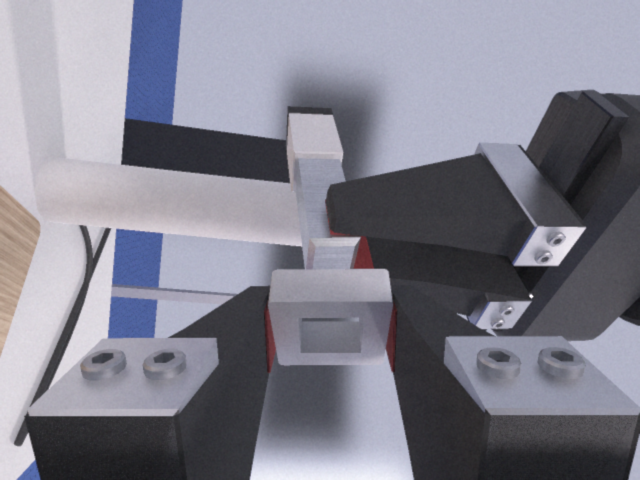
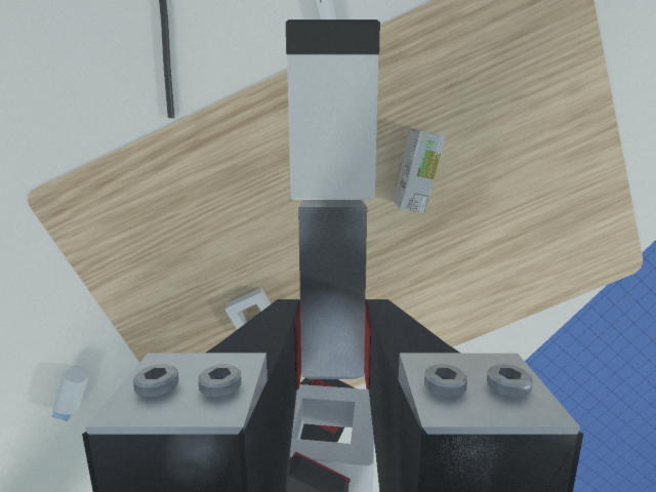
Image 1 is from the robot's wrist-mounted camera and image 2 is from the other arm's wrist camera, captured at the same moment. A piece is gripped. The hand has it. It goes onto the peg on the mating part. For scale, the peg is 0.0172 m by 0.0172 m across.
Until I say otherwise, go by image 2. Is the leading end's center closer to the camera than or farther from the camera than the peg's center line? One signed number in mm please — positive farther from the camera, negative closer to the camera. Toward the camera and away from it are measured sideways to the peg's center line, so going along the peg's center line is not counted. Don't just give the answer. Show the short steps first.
Image 2: leading end at [324, 419], peg at [332, 367]
Image 1: leading end at [330, 304], peg at [332, 260]
Let g be the gap along the axis, d the offset away from image 2's camera, and s the offset to the right in image 2
s ≈ -2.5 mm
In image 2 it looks 15.9 mm out along the axis: 0.87 g - 0.49 d - 0.01 s = 15.9
In image 1 it looks -3.2 mm across the axis (right is positive): -0.97 d - 0.26 s = -3.2
Solving: g = 20.5 mm, d = 4.0 mm
Final answer: 4.0
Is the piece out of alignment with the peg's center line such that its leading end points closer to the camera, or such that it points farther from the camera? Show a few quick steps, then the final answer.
Leading end at [324, 419]
10 mm back along its center line: [325, 443]
If it were straight, that would be at [324, 446]
The difference has a component of 2.7 px farther from the camera
At about 2.11 px/mm, that's 2.7 / 2.11 = 1.3 mm
Its tail end leans asin(1.3 / 10) = 7° that way, so its leading end points closer to the camera
Final answer: Closer
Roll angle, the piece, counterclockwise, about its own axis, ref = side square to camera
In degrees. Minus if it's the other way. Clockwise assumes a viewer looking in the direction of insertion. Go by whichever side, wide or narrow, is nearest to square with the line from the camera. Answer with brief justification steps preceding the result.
Across its leading end, its midline runs from [275, 415] to [375, 423]
Square to the camera, that would run from [274, 420] to [374, 417]
So it's rolled about 9° counterclockwise
Final answer: 9
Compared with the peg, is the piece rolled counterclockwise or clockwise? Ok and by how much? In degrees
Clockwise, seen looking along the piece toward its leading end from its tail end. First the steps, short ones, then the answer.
Across its leading end, its midline runs from [275, 415] to [375, 423]
Matched to the peg, that would run from [274, 419] to [375, 418]
So it's rolled about 7° counterclockwise
Final answer: 7° counterclockwise
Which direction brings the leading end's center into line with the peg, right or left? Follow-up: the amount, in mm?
2.5 mm right
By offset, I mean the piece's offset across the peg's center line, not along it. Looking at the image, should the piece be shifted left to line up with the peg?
No
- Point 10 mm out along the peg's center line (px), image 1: [337, 282]
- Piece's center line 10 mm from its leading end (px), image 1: [330, 332]
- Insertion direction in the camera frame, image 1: [-0.12, -0.70, 0.70]
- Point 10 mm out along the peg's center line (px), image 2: [332, 397]
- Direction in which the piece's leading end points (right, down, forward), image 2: [-0.01, -0.93, -0.37]
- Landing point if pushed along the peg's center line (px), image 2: [324, 360]
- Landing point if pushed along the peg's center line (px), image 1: [322, 255]
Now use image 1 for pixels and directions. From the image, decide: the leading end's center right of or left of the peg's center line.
Left
